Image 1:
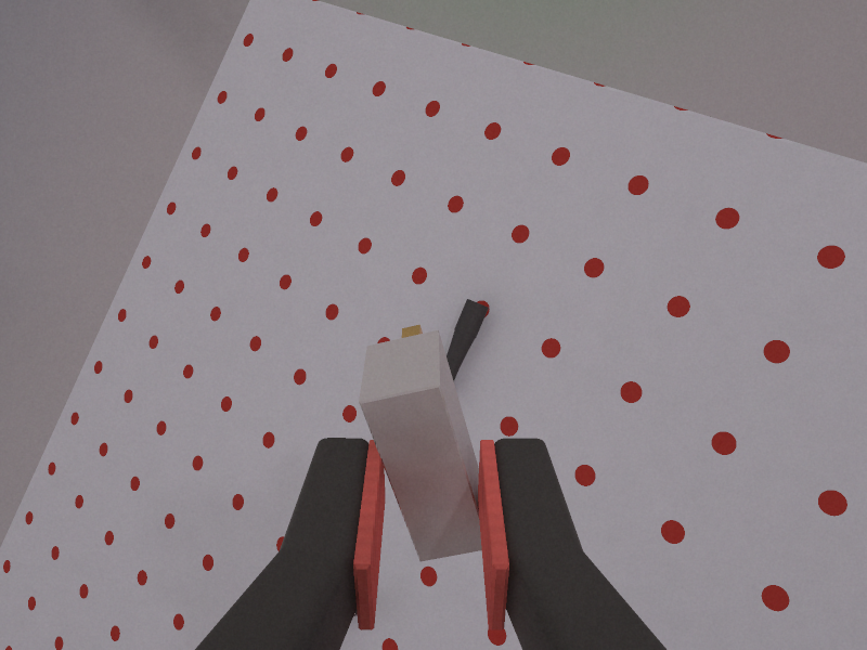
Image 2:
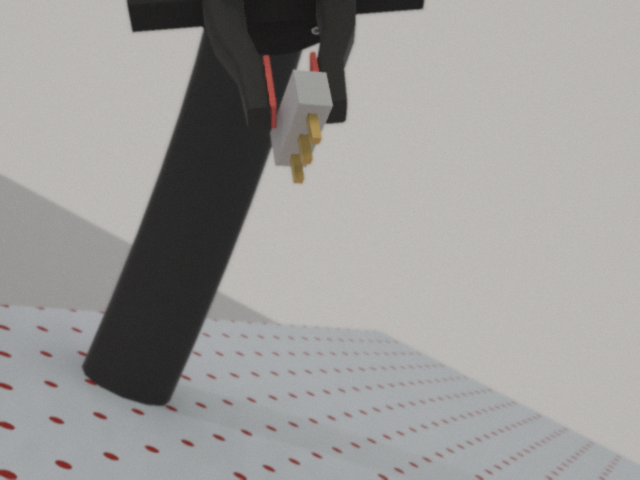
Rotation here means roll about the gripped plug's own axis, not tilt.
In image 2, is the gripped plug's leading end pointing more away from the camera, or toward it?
toward

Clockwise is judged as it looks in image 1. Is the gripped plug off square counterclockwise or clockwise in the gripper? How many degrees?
15° counterclockwise

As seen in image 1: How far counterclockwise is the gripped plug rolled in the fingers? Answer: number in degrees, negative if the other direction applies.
15
